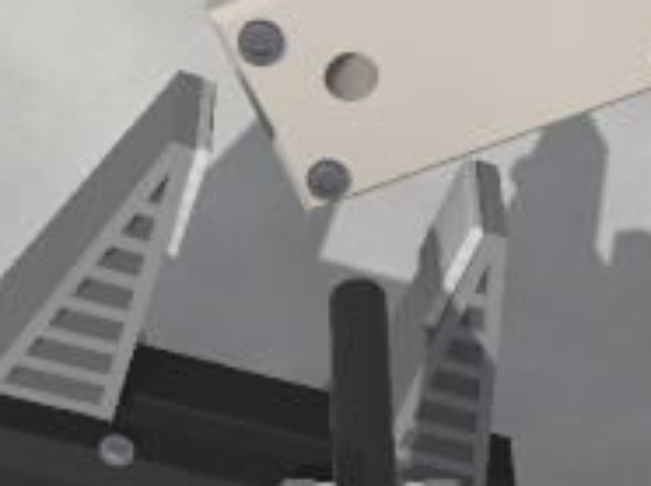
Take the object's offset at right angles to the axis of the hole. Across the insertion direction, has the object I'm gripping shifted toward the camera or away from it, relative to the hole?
It has shifted away from the camera.

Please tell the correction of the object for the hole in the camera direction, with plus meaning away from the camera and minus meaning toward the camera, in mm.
-3 mm
